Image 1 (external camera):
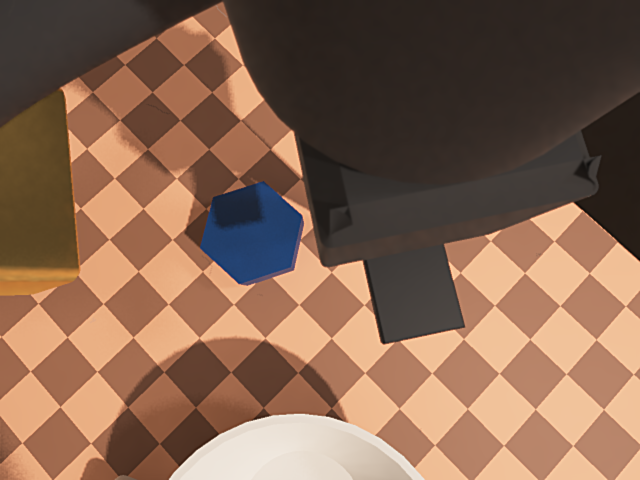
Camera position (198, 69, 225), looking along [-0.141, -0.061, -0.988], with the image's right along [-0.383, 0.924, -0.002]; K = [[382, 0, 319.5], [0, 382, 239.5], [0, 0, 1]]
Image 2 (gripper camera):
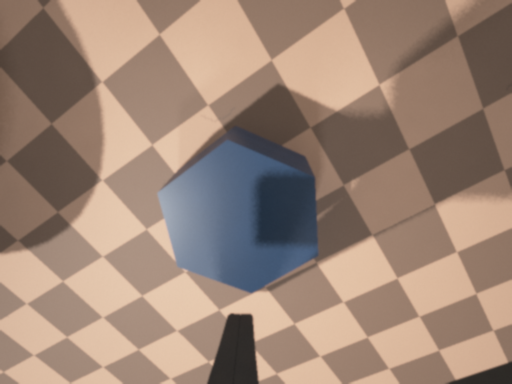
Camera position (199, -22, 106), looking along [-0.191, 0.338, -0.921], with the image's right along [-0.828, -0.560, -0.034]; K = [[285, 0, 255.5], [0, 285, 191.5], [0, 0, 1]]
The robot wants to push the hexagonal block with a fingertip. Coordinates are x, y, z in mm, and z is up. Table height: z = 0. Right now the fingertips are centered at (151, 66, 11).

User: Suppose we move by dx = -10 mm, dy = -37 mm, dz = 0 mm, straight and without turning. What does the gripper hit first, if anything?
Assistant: Nothing
